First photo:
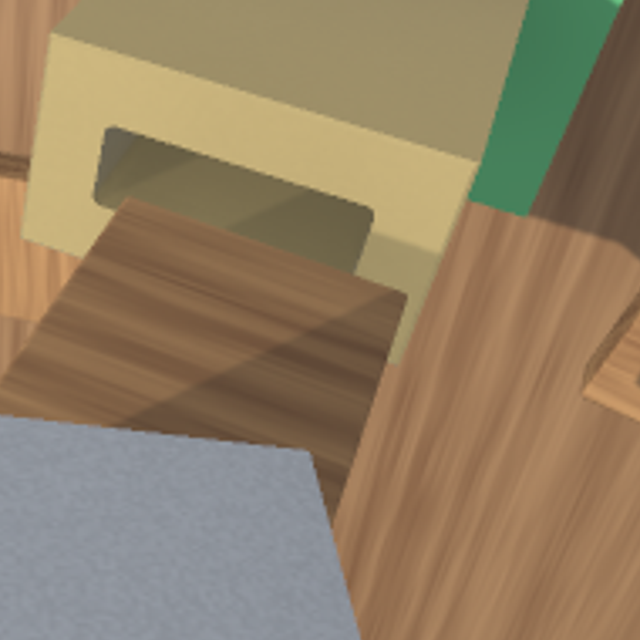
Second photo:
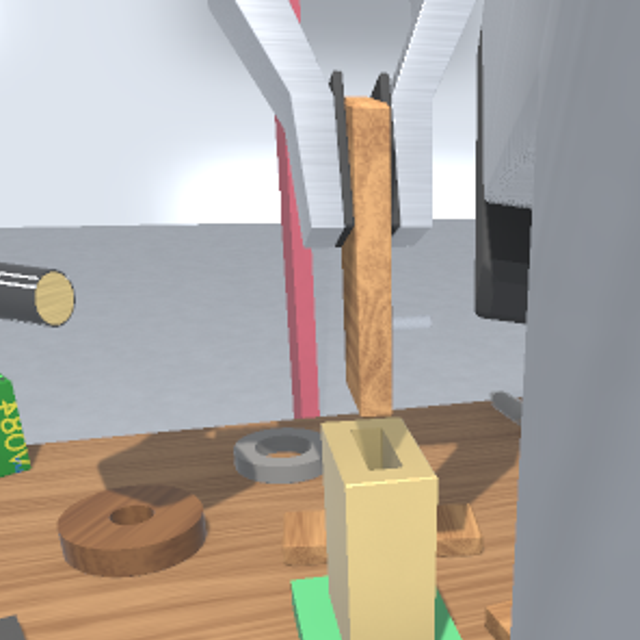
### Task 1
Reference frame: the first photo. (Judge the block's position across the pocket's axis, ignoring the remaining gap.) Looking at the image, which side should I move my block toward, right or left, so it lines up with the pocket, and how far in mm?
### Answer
Left, 5 mm
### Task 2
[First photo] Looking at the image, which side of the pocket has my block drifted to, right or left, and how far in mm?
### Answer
Right, 5 mm
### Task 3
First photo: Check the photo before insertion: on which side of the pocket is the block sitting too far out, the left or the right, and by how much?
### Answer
The right, 5 mm
